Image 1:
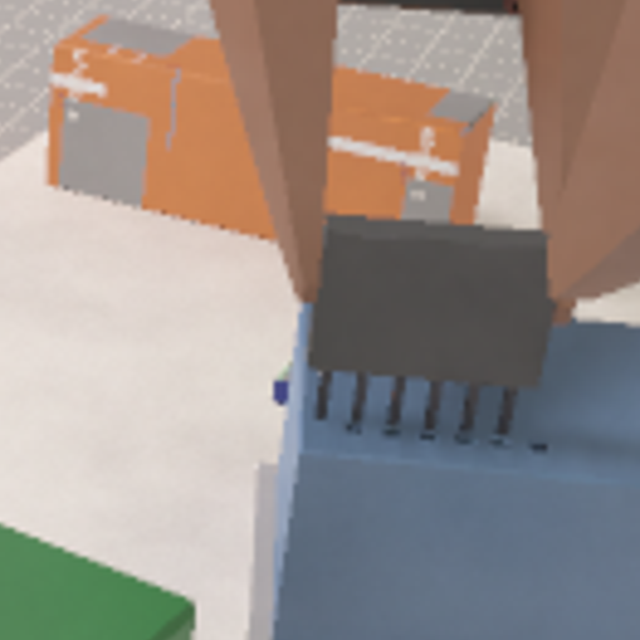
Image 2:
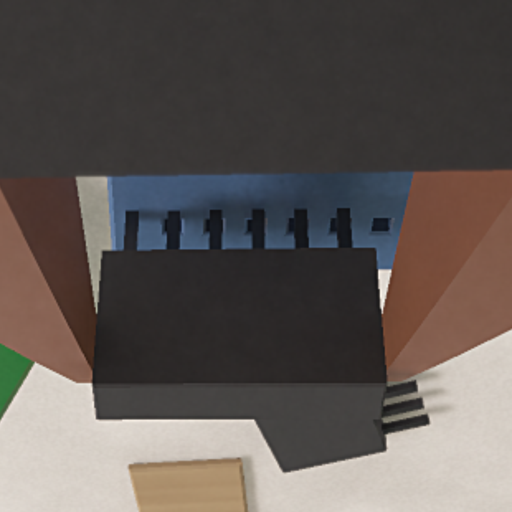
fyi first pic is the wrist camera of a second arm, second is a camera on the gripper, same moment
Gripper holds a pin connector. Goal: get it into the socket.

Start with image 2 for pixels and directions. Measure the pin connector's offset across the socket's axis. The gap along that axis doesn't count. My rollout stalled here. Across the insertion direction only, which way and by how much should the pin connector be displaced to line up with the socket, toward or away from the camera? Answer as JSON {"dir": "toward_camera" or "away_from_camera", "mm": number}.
{"dir": "away_from_camera", "mm": 2}

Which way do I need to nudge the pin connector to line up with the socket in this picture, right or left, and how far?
Right, 5 mm
